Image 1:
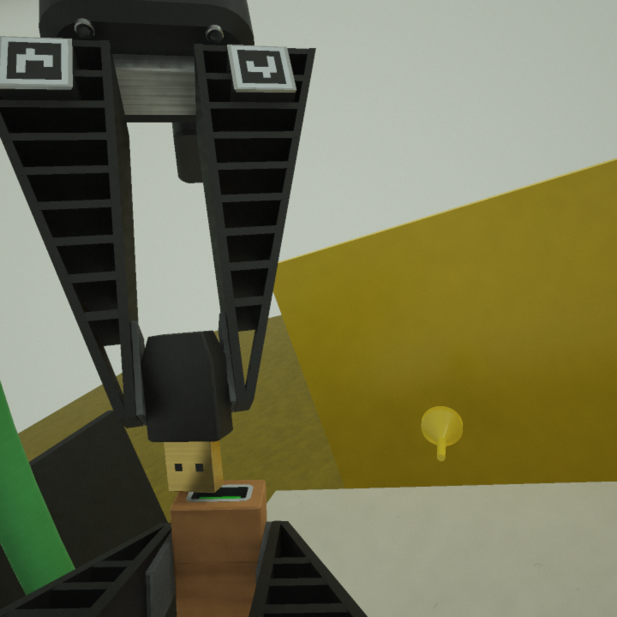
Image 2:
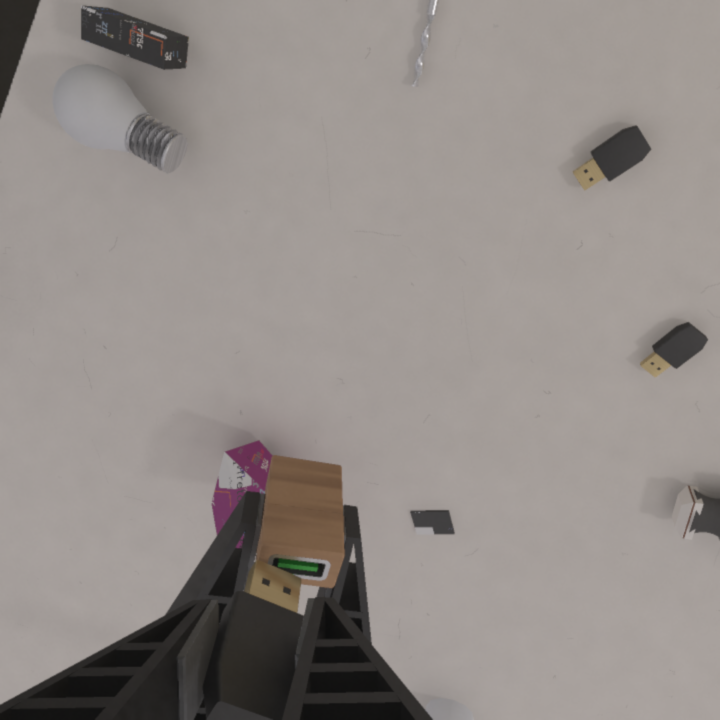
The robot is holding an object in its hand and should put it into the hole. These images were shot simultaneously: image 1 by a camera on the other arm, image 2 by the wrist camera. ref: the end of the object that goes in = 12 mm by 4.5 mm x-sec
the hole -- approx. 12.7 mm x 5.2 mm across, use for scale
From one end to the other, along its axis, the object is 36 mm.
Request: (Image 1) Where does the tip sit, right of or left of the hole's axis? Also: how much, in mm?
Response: Left, 5.3 mm

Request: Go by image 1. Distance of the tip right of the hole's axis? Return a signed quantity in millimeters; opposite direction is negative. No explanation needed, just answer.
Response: -5.3

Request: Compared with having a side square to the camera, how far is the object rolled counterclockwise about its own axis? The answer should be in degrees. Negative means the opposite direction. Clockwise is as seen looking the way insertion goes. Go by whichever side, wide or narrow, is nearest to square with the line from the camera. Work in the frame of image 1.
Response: -31
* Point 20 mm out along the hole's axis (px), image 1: (216, 410)
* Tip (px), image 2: (275, 574)
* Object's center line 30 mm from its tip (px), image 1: (183, 359)
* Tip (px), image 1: (196, 488)

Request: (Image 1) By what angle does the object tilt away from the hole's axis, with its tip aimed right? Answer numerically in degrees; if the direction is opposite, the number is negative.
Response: +3

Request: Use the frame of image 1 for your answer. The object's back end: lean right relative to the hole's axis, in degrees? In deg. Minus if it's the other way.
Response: -3
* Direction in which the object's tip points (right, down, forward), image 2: [0.00, -0.38, 0.92]

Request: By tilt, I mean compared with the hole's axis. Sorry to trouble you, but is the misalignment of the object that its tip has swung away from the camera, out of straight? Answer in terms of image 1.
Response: No

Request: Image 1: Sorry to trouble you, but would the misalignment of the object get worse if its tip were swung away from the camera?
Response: No
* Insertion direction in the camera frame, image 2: [-0.05, -0.51, 0.86]
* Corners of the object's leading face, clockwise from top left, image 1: (168, 492), (178, 484), (224, 484), (215, 493)
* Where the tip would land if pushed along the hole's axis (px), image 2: (276, 567)
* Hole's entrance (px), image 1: (220, 493)
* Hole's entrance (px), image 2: (298, 567)

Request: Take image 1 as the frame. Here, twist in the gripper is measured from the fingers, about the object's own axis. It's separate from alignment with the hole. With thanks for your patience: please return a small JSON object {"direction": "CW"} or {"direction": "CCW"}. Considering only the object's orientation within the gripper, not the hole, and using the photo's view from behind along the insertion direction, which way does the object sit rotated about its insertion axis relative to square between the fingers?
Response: {"direction": "CW"}
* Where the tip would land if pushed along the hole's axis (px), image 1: (196, 496)
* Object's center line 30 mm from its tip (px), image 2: (253, 692)

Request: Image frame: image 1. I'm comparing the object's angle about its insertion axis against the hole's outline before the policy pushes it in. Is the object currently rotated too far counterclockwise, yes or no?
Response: No.

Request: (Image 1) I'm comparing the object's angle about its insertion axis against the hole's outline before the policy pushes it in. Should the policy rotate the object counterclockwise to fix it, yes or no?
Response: Yes.
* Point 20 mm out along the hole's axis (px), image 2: (293, 645)
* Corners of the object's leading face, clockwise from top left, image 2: (256, 558), (302, 577), (294, 590), (248, 571)
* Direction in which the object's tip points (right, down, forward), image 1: [0.10, 1.00, 0.02]

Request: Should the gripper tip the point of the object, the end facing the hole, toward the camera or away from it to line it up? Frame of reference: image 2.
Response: Toward the camera

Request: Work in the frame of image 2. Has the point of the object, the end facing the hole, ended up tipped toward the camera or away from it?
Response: Away from it

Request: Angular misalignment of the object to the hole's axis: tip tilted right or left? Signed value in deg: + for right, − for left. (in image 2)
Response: +3

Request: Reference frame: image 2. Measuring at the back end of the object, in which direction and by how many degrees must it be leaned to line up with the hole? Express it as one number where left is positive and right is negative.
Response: -3°
